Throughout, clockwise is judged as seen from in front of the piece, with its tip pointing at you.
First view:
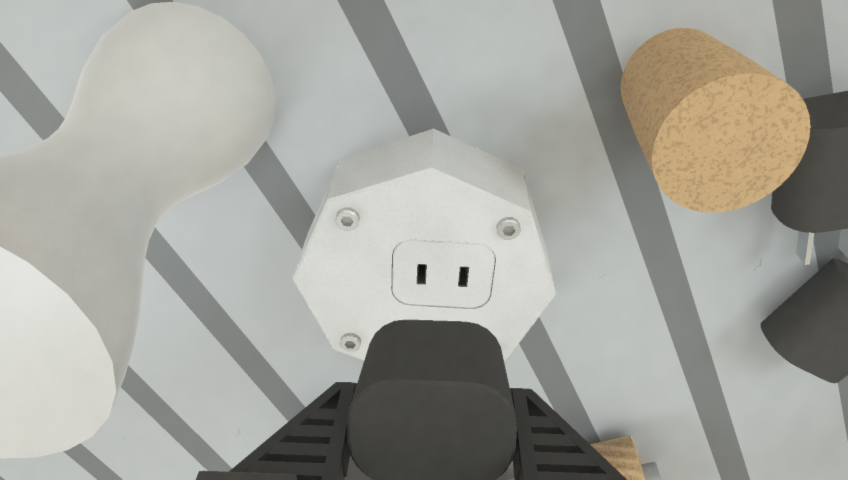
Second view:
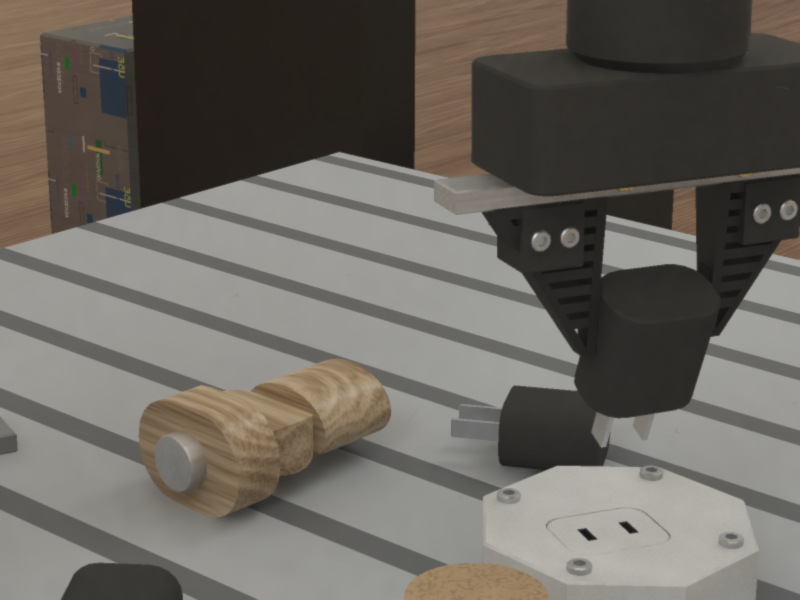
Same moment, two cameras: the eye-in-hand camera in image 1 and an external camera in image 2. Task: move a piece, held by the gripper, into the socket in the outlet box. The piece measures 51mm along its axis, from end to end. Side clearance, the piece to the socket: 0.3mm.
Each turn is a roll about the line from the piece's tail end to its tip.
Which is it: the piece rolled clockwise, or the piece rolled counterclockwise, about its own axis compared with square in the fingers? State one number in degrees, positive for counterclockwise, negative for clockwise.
0

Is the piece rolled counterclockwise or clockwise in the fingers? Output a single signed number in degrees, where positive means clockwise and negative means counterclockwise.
0
